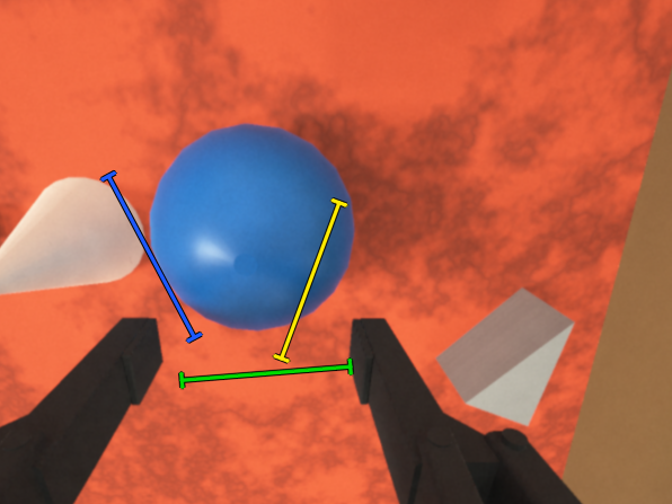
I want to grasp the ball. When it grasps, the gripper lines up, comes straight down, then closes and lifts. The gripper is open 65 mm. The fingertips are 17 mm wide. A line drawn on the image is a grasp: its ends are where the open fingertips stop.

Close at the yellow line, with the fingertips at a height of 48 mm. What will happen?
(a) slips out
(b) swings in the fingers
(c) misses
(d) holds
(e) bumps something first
e
